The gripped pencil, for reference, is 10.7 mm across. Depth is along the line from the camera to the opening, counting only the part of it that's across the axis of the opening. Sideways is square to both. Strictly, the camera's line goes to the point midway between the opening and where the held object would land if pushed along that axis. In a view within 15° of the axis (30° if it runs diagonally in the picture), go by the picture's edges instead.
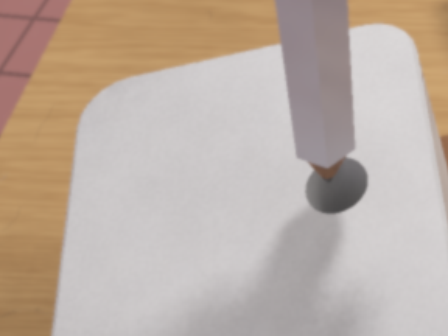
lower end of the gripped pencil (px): [328, 179]
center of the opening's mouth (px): [336, 184]
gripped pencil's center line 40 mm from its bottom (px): [315, 41]
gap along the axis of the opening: 5.2 mm
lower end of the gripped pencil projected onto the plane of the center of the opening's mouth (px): [335, 195]
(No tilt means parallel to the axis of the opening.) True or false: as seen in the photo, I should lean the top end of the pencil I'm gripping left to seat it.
True
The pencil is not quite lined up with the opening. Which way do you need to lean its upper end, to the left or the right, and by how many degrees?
To the left, 8°
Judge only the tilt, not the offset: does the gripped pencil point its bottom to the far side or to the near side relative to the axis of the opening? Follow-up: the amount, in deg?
far side, 6°
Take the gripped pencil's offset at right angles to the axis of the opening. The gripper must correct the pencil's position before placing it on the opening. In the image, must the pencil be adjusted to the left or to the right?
To the right
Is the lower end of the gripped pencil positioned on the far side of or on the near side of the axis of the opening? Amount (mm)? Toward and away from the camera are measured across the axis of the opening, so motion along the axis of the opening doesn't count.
near side, 1.7 mm
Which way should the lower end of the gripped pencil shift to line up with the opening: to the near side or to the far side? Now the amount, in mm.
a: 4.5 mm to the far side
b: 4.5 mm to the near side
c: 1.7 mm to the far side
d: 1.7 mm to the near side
c
